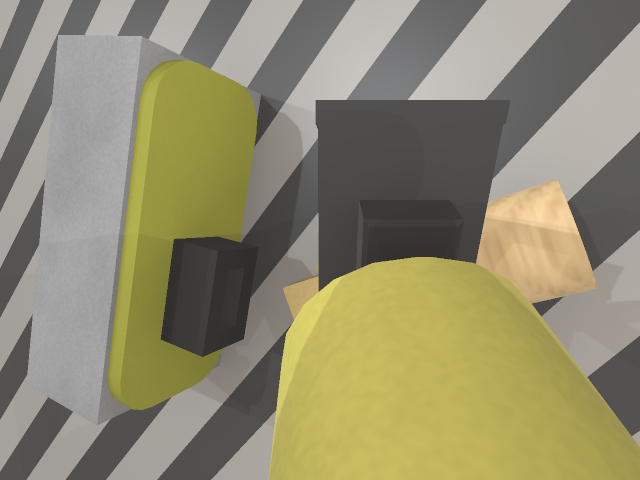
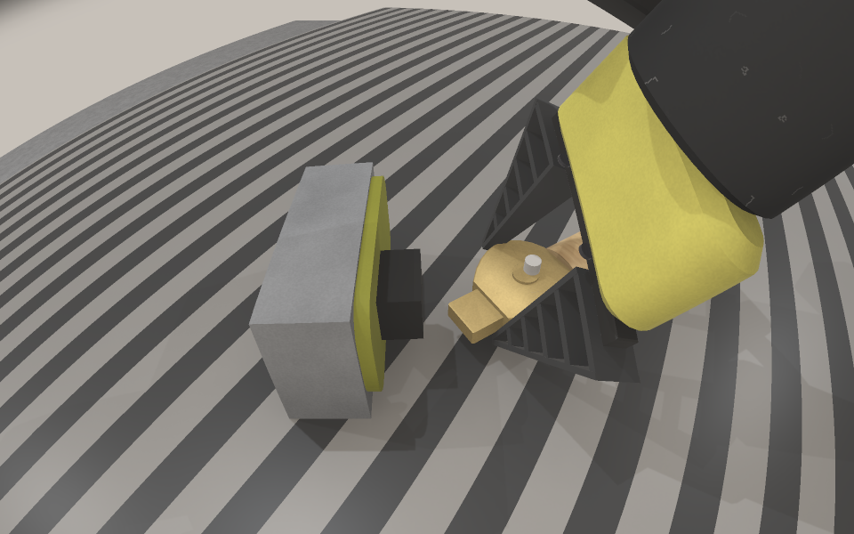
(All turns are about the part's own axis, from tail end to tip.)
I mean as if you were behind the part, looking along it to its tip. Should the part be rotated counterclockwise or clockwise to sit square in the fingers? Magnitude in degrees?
Counterclockwise, 19°
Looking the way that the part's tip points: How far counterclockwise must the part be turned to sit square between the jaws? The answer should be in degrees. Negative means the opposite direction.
+19
